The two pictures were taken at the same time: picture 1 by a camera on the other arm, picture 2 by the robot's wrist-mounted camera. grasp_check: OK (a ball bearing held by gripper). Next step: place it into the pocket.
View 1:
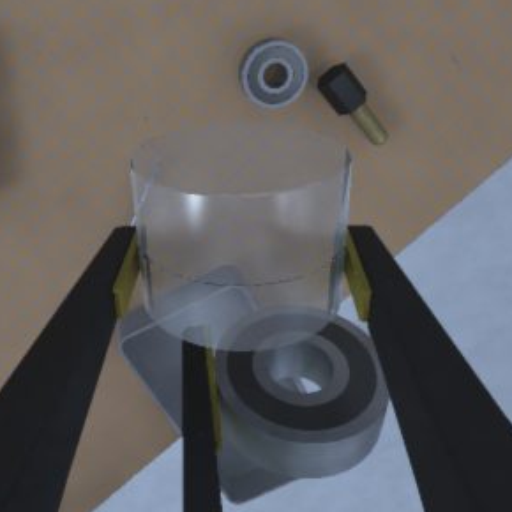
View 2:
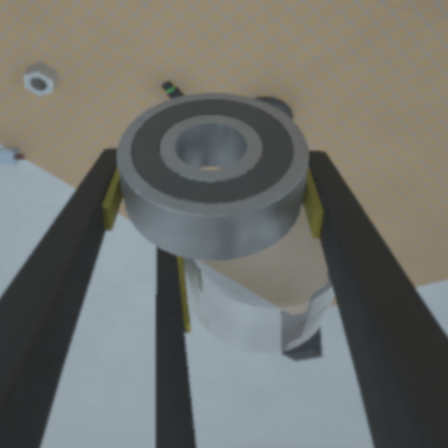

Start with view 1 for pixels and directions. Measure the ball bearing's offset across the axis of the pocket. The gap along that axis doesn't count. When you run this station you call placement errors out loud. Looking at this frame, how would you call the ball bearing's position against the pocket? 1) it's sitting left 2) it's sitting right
2
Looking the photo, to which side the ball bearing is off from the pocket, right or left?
Right
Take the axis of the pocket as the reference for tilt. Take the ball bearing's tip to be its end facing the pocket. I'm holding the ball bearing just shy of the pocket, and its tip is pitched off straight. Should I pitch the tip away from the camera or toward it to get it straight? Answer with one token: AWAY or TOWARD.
AWAY
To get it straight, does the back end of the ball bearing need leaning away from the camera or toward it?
Toward the camera
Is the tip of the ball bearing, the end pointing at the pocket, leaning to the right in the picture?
Yes
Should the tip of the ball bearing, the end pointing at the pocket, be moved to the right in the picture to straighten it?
No
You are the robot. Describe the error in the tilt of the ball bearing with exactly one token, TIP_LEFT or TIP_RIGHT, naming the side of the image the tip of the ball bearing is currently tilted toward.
TIP_RIGHT
